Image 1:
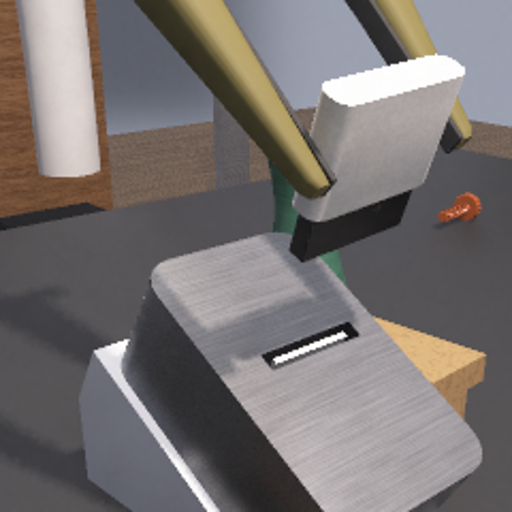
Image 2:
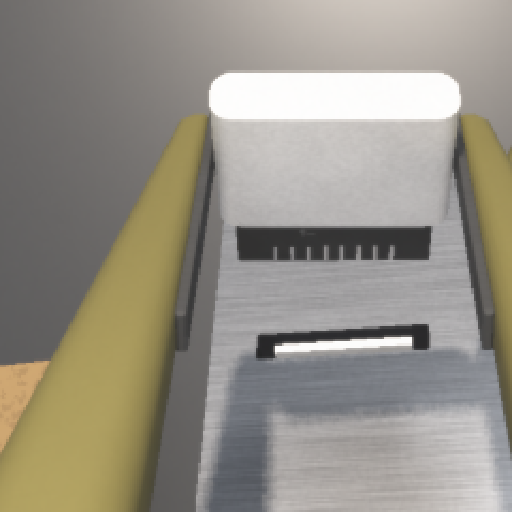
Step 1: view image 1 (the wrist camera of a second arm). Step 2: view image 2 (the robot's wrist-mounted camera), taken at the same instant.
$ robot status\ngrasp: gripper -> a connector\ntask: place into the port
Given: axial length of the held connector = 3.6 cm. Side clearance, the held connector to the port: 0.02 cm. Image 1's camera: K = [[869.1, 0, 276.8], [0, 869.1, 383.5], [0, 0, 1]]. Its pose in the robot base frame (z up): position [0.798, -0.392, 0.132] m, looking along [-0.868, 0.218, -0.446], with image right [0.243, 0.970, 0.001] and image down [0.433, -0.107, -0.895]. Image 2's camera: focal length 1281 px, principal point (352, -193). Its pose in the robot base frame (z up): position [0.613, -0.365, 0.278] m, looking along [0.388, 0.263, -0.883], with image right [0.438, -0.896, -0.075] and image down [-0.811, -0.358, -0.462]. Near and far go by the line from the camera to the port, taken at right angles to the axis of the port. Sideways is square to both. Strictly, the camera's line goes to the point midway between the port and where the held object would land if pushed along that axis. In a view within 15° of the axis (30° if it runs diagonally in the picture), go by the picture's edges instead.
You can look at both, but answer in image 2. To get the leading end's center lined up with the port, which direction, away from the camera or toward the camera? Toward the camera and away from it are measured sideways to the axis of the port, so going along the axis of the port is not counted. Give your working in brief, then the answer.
Image 2: leading end at (333, 248), port at (342, 341)
Image 1: leading end at (346, 237), port at (312, 344)
Let g be the gap along the axis, d the offset away from image 2's camera, and s the offset to the right in image 2
s ≈ 0.7 mm
In image 2 it looks 13.0 mm out along the axis: 0.59 g + 0.81 d = 13.0
In image 1 it looks 22.6 mm out along the axis: 0.74 g - 0.24 d - 0.63 s = 22.6
Solving: g = 29.4 mm, d = -5.4 mm
So: away

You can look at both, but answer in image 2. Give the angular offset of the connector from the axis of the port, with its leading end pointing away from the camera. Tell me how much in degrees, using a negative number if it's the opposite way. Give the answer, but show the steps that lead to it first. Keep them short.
If it were straight, the connector would be seen about 40° from end-on
It's seen about 32° from end-on
Its tail end leans 40 - 32 = 8° toward the camera, so its leading end points away from the camera
So: 8

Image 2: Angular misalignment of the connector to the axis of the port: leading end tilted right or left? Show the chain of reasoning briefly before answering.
Leading end at (333, 248)
30 mm back along its center line: (334, 123)
If it were straight, that would be at (312, 102)
The difference has a component of 18.9 px right
At about 7.36 px/mm, that's 18.9 / 7.36 = 2.6 mm
Its tail end leans asin(2.6 / 30) = 5° that way, so its leading end points left
So: left

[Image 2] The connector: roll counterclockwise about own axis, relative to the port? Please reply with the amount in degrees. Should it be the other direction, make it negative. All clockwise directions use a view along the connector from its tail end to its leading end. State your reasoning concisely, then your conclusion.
Across its leading end, its midline runs from (238, 248) to (428, 248)
Matched to the port, that would run from (238, 248) to (428, 248)
So it's rolled about 0°
So: 0

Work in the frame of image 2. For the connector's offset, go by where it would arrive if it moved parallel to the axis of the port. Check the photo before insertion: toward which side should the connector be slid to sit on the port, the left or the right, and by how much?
The left, 0.7 mm
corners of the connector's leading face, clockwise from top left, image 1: (287, 250), (386, 213), (400, 225), (301, 264)
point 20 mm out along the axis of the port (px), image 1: (347, 285)
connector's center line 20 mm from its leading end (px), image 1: (372, 155)
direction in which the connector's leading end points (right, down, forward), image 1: [-0.19, 0.66, 0.73]
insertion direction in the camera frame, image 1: [-0.35, 0.61, 0.72]
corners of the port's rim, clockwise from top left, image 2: (257, 334), (428, 323), (430, 349), (255, 360)
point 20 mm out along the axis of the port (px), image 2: (330, 261)
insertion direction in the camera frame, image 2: [0.09, 0.85, 0.53]
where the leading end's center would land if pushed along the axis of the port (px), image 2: (351, 369)
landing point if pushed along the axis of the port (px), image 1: (294, 330)
